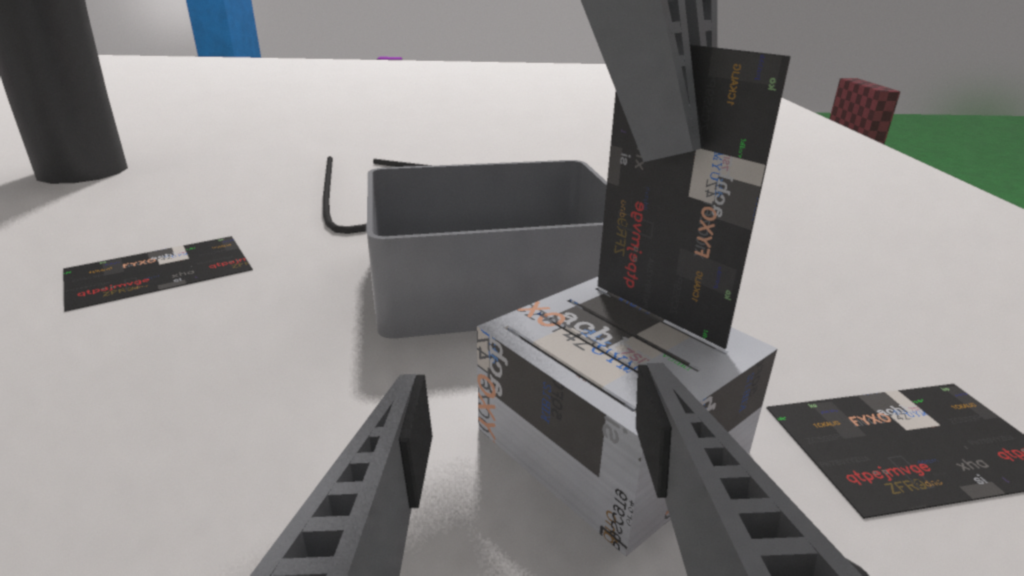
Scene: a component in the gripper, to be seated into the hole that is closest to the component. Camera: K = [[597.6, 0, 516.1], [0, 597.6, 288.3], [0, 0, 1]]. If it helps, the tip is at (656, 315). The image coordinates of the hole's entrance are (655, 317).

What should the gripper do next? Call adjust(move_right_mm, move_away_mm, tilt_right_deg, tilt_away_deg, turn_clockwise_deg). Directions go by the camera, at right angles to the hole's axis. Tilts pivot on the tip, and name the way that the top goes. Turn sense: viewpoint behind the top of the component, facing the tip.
adjust(0.0, -0.1, 0, 0, 0)
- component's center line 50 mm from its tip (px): (677, 172)
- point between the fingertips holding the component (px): (680, 153)
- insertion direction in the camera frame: [-0.02, 0.88, 0.47]
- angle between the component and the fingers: 23 degrees
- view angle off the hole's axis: 60 degrees
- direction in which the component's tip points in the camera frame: [-0.02, 0.88, 0.47]
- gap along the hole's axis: 1 mm
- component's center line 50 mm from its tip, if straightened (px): (677, 172)
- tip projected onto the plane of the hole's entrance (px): (655, 317)
